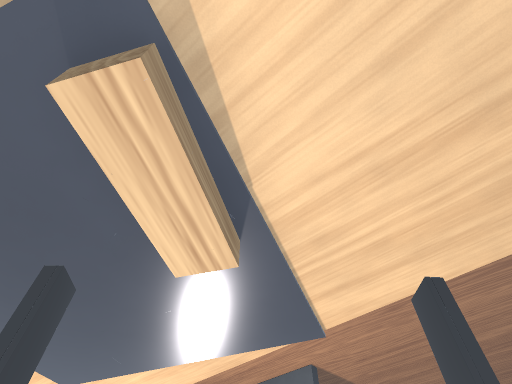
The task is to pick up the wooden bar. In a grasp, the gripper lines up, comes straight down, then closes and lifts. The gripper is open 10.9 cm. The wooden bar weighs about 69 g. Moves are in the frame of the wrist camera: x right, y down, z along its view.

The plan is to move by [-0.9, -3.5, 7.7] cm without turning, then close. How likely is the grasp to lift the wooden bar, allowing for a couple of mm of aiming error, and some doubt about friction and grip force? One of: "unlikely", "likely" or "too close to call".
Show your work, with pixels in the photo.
Open fingertips: [134, 177] and [332, 184]
Their height above the table: 0.5 cm
Way in: a finger hits the wooden bar at [126, 205].
Answer: unlikely

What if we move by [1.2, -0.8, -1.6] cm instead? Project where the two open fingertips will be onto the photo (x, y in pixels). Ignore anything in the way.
[81, 262] and [489, 275]

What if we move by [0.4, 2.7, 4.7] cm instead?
[138, 309] and [376, 315]

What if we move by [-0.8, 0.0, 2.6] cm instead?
[88, 259] and [363, 267]

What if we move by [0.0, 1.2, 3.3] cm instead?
[116, 285] and [377, 293]
